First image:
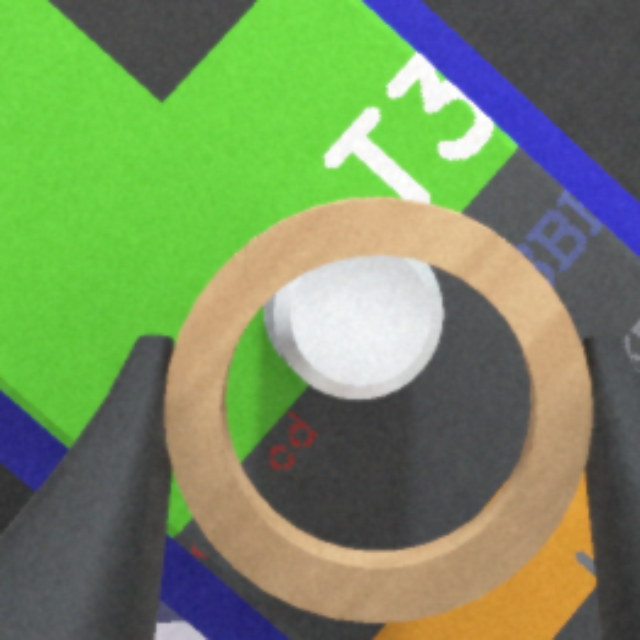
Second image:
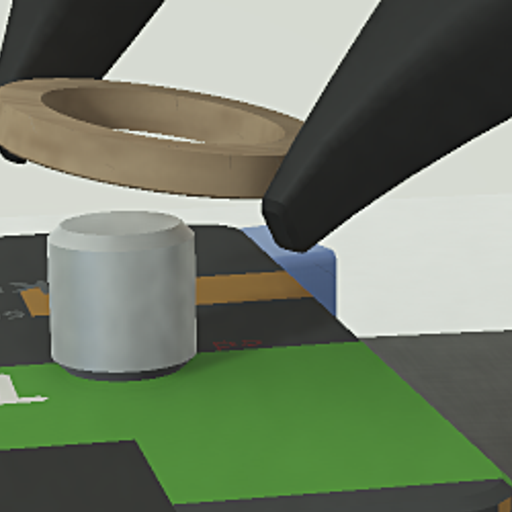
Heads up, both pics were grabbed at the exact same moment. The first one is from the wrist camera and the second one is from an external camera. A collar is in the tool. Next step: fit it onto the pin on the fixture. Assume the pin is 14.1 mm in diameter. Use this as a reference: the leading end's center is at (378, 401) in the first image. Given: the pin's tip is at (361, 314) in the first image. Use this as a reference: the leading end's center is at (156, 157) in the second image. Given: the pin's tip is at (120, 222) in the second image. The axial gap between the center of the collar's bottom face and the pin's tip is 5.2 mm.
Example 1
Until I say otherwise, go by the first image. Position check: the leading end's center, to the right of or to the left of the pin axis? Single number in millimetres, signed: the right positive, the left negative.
+0.6
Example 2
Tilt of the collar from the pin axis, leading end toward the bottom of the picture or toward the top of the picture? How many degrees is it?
Up, 5 degrees
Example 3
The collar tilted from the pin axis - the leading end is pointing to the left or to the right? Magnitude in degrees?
Right, 9 degrees
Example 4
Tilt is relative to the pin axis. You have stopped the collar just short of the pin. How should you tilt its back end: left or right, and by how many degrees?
Right, 9°
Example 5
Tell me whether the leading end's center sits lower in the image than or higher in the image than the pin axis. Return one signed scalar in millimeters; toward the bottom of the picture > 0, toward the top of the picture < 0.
+6.5
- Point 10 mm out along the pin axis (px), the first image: (380, 322)
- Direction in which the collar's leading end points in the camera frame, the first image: [0.00, -0.04, 1.00]
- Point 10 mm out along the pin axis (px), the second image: (117, 117)
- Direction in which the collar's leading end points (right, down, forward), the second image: [-0.13, 0.92, 0.37]
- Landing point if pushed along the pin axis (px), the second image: (157, 210)
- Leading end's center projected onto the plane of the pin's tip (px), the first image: (368, 394)
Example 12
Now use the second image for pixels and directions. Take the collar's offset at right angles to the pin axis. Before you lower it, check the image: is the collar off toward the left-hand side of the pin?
No
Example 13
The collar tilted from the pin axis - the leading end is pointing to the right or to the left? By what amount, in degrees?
Left, 10 degrees
